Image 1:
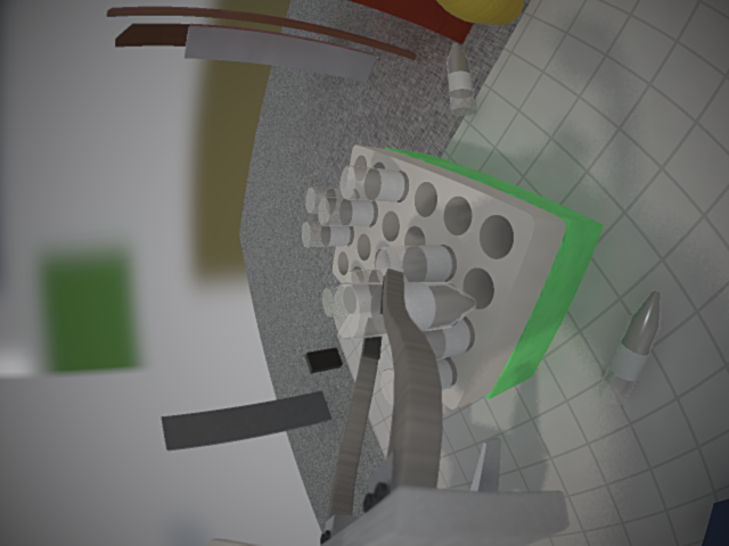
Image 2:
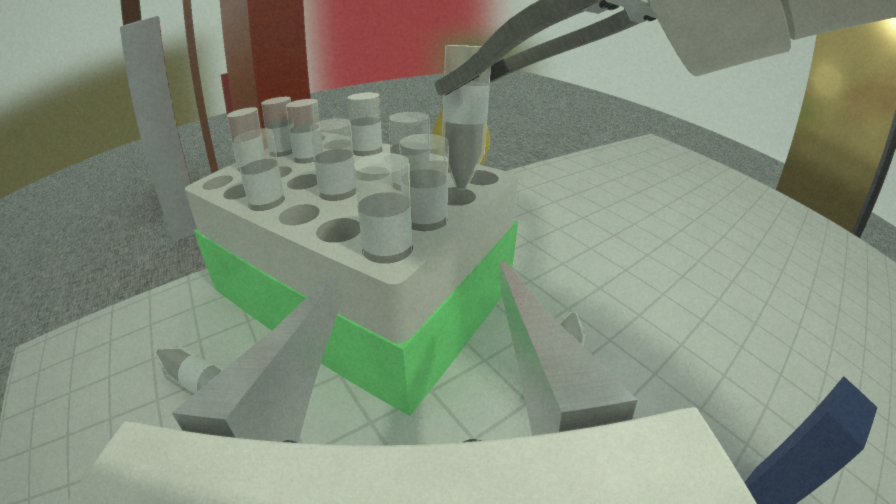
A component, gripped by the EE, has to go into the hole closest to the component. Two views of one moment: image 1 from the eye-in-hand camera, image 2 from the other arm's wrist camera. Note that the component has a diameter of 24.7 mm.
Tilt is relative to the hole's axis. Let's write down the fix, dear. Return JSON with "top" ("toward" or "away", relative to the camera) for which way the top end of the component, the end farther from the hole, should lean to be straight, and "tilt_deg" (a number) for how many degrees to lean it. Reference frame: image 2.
{"top": "toward", "tilt_deg": 4.5}

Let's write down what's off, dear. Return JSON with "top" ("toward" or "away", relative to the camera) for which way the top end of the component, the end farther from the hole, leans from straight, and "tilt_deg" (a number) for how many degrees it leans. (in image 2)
{"top": "away", "tilt_deg": 4.5}

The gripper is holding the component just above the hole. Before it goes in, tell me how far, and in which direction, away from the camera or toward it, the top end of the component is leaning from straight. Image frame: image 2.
4.5 degrees, away from the camera

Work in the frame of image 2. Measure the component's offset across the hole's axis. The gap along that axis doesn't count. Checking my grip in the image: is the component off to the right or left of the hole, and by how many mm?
Right, 3.2 mm

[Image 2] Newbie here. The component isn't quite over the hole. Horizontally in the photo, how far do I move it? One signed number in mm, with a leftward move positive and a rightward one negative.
+3.2 mm

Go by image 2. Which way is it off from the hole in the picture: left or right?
Right

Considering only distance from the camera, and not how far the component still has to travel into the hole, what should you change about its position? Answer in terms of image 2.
Move it farther from the camera
